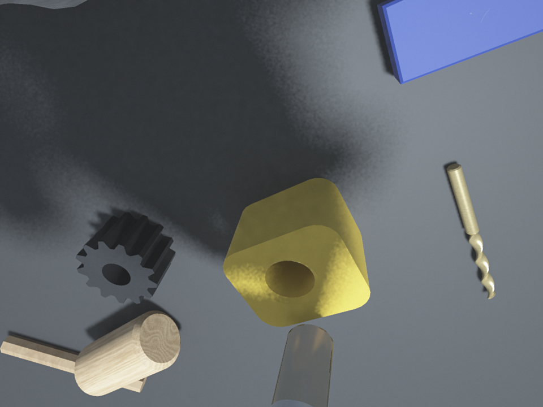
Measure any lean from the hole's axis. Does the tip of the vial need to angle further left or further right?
Further left
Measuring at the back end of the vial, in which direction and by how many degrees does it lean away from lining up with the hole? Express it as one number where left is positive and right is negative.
+6°
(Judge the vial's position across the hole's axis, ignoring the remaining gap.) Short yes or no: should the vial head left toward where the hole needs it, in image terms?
Yes
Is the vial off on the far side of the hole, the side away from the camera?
Yes
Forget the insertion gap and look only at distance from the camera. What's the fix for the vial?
Move it toward the camera.
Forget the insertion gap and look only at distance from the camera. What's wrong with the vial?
Too far from the camera.
